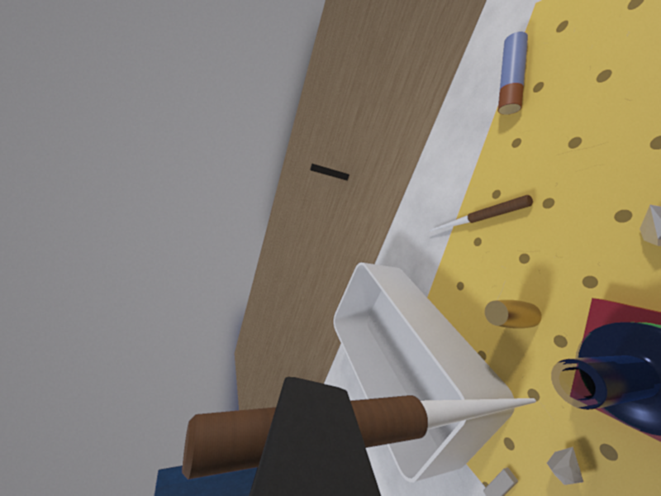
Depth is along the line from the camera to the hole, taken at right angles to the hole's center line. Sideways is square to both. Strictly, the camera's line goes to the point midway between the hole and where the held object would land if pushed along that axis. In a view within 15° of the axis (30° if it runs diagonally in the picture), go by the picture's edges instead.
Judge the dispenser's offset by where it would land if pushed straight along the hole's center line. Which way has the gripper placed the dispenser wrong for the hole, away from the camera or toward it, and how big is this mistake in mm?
Toward the camera, 3.2 mm.
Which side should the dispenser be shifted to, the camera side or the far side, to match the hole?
The far side, 3.2 mm.
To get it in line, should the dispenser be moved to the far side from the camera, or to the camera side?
To the far side from the camera, 3.2 mm.
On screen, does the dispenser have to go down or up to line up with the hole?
Up
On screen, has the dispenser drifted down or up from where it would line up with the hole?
Down
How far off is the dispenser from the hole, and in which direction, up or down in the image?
3.5 mm down
